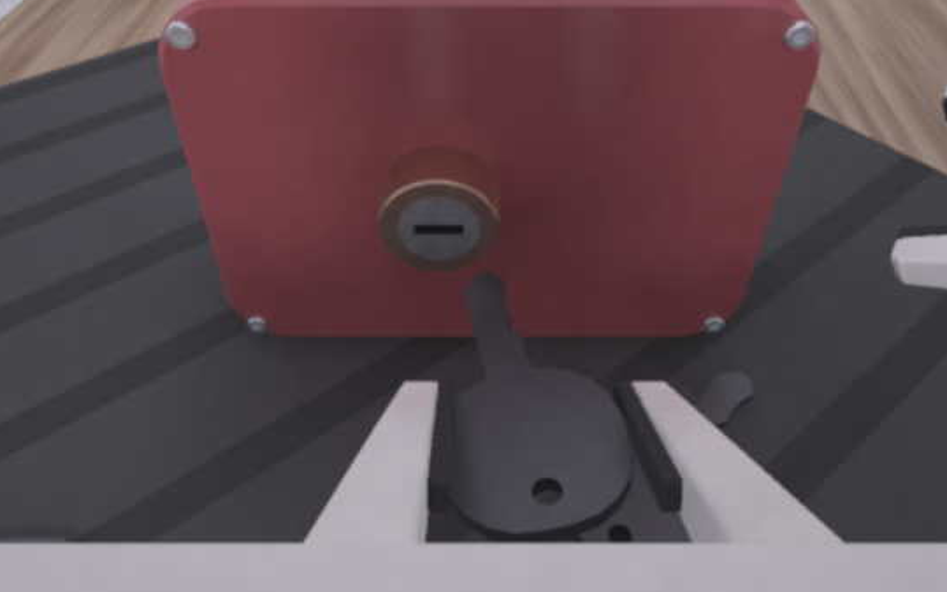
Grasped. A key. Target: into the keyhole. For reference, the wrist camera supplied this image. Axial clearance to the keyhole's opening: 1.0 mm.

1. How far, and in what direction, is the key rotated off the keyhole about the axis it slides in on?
6 degrees counterclockwise
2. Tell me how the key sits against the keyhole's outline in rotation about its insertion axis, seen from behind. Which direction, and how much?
Counterclockwise, 6 degrees
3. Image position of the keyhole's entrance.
(438, 229)
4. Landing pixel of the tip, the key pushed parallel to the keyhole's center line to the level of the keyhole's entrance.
(483, 272)
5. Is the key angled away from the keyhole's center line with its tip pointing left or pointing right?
Left
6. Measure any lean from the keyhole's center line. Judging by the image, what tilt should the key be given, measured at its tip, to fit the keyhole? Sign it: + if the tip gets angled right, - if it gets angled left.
10°
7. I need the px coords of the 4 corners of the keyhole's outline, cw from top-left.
(413, 224), (463, 224), (463, 234), (414, 234)
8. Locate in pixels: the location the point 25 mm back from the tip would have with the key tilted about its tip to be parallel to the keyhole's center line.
(485, 394)
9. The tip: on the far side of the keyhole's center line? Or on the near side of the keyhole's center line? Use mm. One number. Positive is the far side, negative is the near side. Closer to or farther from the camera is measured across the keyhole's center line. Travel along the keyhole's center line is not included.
+10.1
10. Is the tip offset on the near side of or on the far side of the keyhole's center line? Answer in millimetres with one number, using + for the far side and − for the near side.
+10.1
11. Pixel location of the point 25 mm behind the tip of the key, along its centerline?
(514, 382)
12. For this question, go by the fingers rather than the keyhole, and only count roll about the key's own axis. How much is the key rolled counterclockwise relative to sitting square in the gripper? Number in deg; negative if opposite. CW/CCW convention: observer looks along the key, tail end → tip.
+7
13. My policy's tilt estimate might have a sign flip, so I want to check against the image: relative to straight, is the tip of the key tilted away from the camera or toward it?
The tip is tilted away from the camera.
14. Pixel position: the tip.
(483, 277)
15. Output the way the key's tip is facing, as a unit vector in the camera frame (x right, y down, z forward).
[-0.17, -0.56, 0.81]
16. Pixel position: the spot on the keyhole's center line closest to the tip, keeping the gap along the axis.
(438, 233)
